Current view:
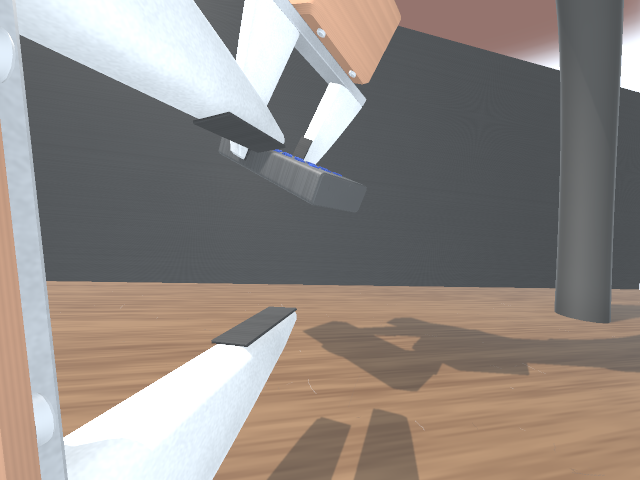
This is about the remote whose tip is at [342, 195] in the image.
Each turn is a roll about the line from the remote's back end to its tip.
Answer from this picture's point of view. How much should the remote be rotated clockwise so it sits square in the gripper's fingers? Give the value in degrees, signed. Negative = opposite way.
9
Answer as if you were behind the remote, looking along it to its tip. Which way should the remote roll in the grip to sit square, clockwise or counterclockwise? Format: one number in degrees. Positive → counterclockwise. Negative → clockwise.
9
